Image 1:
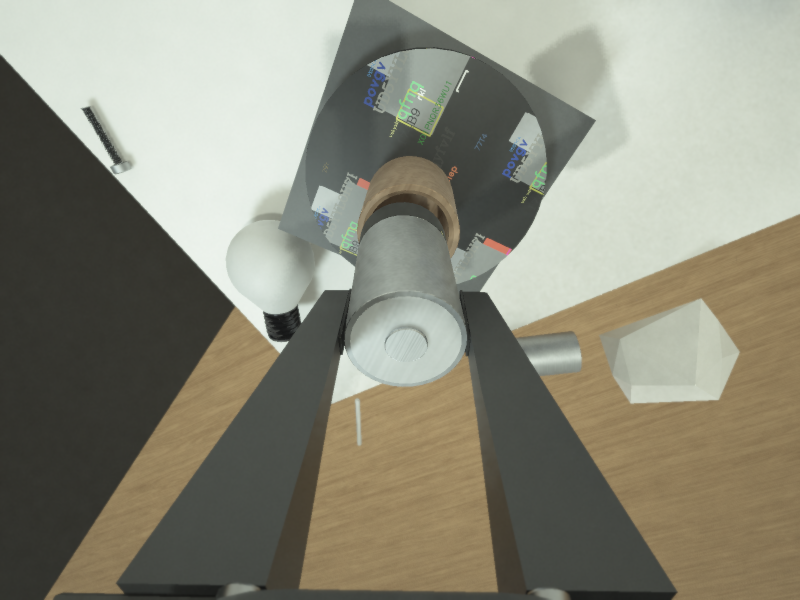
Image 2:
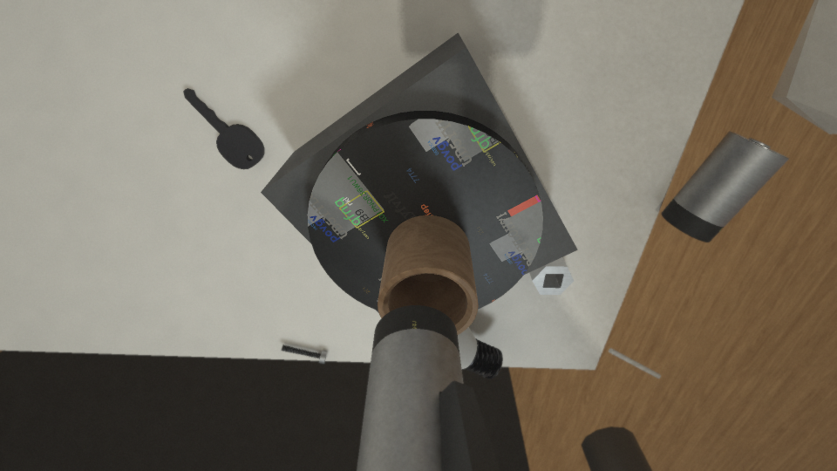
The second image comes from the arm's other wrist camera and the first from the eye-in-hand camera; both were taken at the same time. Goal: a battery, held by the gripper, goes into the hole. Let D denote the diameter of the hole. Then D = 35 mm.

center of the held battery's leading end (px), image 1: [402, 242]
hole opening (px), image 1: [408, 234]
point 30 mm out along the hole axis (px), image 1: [406, 269]
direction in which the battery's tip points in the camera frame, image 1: [-0.03, -0.55, 0.83]
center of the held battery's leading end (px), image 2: [415, 336]
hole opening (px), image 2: [427, 308]
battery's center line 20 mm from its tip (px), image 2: [415, 377]
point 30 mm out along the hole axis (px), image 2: [427, 364]
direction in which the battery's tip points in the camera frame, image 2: [0.00, -0.51, 0.86]
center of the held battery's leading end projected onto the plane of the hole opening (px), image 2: [417, 306]
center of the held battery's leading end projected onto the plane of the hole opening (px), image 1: [404, 225]
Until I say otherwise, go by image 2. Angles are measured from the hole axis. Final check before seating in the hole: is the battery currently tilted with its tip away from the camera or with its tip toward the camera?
It is tilted with its tip 2.1° away from the camera.
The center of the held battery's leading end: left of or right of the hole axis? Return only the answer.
left
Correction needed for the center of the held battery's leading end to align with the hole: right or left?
right
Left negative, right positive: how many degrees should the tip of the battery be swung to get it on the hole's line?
1.7°
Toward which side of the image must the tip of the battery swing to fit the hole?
Right
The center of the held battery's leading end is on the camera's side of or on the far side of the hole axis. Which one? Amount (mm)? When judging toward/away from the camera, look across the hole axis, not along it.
1 mm to the camera's side
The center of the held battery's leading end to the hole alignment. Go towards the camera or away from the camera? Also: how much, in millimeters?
1 mm away
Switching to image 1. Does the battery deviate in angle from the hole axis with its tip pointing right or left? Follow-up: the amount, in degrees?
2.7 deg left
